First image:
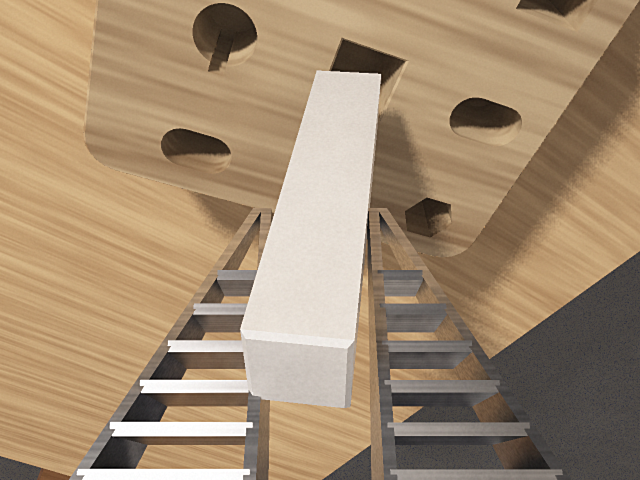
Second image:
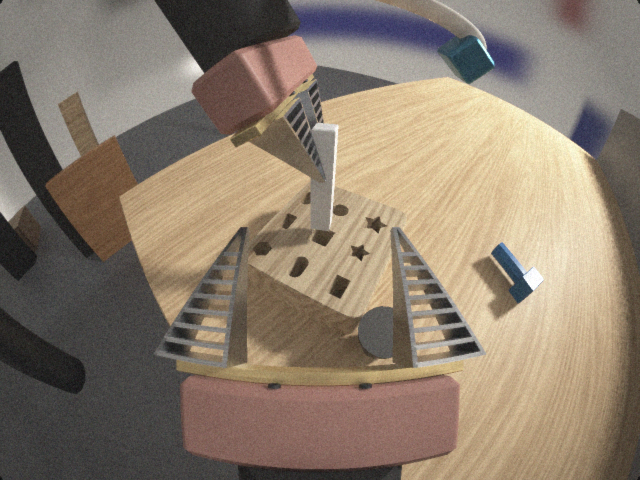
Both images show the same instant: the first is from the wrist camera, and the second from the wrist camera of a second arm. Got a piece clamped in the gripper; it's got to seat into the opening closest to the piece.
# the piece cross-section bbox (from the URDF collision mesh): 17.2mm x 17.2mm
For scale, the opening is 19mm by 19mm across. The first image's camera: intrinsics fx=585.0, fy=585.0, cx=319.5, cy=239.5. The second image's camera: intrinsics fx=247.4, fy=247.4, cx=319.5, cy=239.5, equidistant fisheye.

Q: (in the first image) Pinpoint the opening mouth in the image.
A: (362, 81)
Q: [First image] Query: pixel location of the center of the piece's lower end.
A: (348, 100)
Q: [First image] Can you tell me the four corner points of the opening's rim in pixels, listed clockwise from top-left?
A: (342, 40), (406, 62), (379, 119), (320, 100)
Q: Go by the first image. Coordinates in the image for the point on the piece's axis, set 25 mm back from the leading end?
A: (339, 147)
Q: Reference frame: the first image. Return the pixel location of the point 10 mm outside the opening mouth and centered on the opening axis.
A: (364, 97)
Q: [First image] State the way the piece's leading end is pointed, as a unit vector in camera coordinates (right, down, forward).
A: [0.12, -0.65, 0.75]
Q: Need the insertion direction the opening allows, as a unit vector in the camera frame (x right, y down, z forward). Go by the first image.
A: [0.00, -0.65, 0.76]
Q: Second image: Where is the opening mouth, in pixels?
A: (321, 235)
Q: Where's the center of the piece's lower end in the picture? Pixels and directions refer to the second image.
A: (321, 224)
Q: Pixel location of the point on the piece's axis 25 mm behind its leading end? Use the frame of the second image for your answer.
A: (322, 202)
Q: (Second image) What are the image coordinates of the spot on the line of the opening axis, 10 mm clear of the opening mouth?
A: (321, 228)
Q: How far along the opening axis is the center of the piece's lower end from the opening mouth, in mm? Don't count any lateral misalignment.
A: 10.2 mm
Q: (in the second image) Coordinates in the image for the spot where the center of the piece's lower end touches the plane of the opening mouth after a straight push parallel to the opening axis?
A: (321, 232)
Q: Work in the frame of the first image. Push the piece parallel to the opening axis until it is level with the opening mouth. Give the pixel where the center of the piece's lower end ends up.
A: (346, 83)
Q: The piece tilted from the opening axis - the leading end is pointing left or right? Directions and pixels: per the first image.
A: Right
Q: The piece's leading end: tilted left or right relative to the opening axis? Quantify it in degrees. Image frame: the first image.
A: 7° right
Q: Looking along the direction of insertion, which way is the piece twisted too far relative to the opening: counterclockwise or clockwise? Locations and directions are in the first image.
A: counterclockwise
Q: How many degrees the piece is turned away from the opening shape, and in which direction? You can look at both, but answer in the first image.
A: 19° counterclockwise
